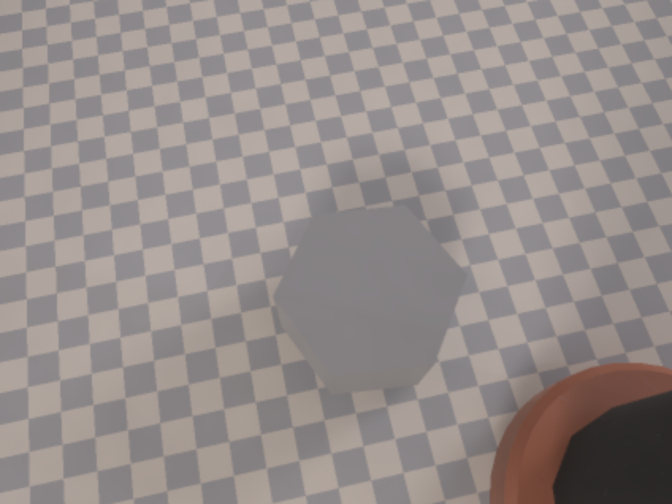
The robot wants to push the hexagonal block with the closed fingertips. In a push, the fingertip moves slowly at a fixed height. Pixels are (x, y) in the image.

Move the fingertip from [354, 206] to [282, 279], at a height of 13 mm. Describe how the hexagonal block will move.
It slides, and turns counterclockwise by about 30° (seen from above).
